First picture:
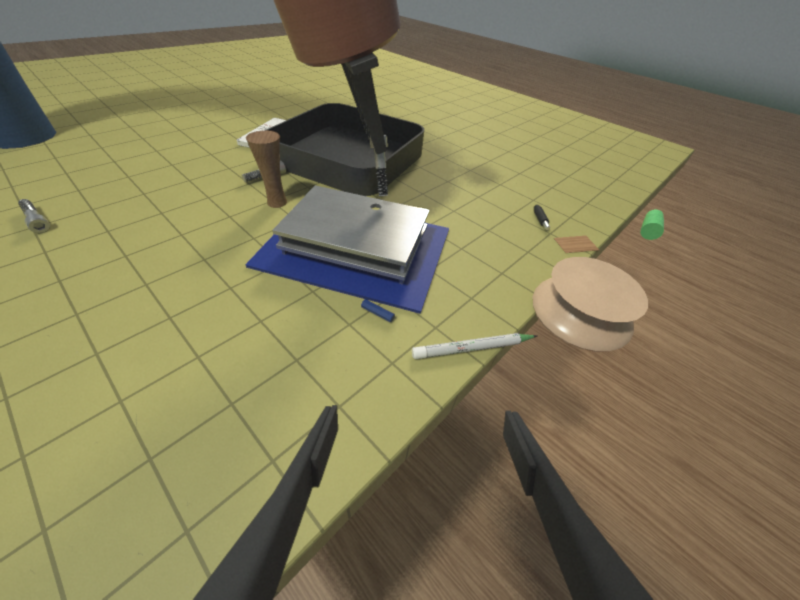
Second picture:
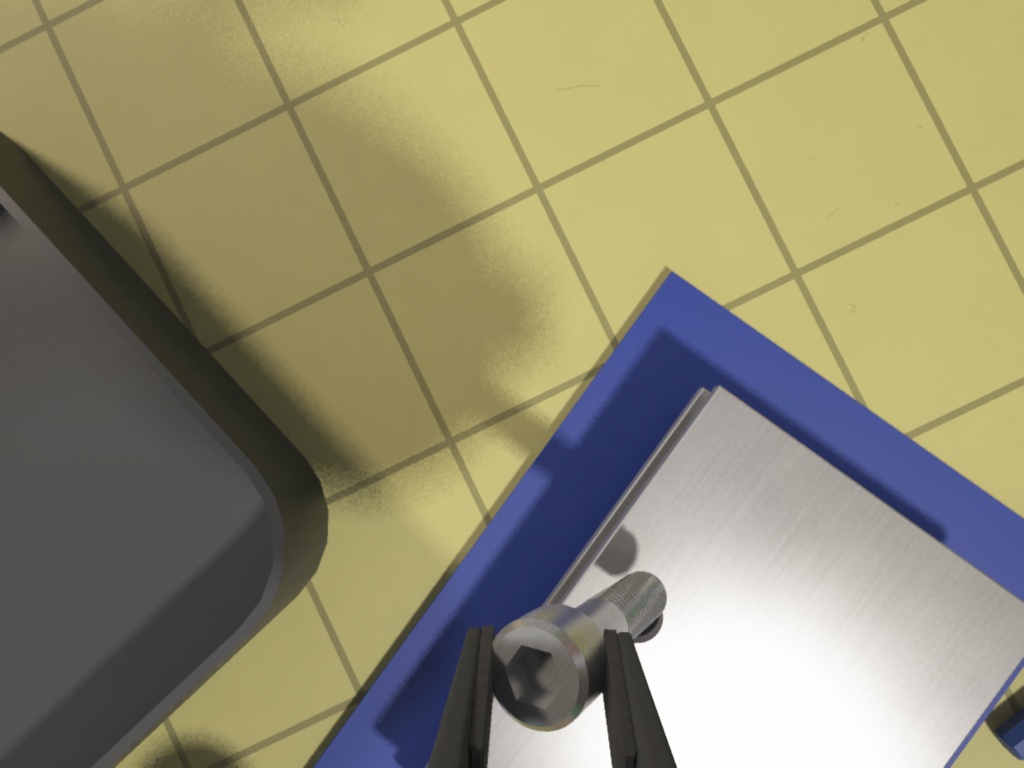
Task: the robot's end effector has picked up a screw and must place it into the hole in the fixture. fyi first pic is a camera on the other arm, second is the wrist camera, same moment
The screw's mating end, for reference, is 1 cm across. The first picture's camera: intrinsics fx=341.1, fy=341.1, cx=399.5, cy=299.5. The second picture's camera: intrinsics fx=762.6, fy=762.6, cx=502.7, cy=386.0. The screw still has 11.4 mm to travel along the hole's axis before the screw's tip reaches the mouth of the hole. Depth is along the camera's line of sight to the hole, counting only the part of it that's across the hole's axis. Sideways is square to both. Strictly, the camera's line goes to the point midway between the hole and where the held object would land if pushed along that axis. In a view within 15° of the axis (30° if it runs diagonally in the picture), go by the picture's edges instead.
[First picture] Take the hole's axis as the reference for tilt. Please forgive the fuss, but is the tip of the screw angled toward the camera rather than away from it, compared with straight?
Yes
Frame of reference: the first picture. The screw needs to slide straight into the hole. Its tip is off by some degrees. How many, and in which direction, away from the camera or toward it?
23.8 degrees, toward the camera.
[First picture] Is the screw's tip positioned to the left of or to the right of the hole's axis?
Right
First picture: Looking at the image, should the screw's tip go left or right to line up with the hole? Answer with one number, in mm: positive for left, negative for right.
7
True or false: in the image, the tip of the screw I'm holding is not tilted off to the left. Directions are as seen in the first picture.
True
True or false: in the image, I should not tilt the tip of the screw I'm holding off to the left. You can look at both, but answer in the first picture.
False
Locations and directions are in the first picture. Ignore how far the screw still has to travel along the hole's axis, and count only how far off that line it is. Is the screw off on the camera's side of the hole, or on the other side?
the other side
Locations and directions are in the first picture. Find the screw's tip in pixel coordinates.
x=383, y=195
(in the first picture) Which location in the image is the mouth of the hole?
x=375, y=206
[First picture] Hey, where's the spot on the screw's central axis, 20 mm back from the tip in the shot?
x=381, y=173
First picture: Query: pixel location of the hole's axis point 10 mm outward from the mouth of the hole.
x=376, y=197
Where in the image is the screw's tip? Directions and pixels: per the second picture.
x=643, y=595
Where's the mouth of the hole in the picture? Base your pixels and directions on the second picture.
x=637, y=617
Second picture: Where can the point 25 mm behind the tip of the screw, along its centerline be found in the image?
x=600, y=627
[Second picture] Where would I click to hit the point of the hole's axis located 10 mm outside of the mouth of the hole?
x=643, y=631
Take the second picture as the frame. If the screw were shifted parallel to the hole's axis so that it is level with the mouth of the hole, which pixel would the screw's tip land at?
x=636, y=581
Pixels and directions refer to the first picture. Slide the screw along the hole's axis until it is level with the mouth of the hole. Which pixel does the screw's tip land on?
x=383, y=205
